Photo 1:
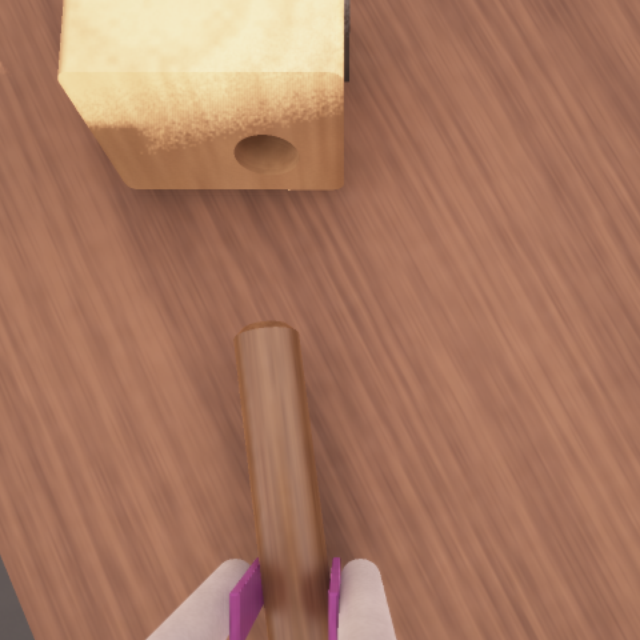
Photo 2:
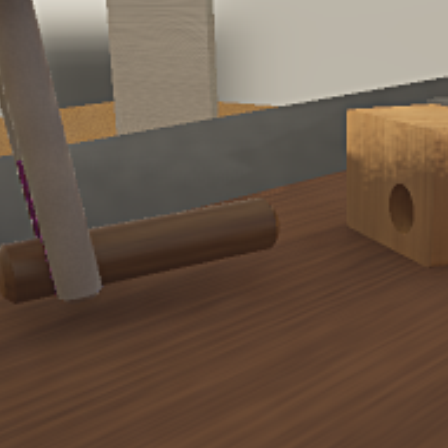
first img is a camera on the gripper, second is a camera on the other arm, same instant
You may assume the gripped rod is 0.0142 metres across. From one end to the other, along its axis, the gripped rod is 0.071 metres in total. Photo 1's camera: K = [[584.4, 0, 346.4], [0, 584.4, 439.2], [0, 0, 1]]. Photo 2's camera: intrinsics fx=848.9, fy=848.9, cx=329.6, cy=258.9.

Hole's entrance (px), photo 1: (266,155)
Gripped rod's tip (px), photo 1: (265,328)
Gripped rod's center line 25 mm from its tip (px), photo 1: (279,441)
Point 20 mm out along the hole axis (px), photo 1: (265,238)
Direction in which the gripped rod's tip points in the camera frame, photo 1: [-0.13, -0.99, 0.10]
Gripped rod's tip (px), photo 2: (270,222)
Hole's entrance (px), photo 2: (401,208)
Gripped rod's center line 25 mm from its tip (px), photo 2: (185,239)
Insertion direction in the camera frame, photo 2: [0.91, -0.13, 0.40]
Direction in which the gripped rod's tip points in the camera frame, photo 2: [0.84, -0.20, 0.50]
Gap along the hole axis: 41.4 mm
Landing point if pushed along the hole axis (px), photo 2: (402,206)
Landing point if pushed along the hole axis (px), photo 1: (268,153)

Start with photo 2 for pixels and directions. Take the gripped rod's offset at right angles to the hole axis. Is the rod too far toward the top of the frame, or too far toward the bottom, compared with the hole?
Too far toward the top

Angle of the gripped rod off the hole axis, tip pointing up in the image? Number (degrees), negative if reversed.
+4

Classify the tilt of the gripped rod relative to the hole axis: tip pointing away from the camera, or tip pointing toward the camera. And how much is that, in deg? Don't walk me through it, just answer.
Away, 7 deg

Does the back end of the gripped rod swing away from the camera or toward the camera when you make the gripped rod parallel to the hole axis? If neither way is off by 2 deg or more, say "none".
Away

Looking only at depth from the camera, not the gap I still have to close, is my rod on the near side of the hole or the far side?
It's on the near side.

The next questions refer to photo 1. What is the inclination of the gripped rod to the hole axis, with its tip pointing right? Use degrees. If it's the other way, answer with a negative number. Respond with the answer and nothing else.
-8

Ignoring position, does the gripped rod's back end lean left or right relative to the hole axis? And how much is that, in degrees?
Right, 8 deg
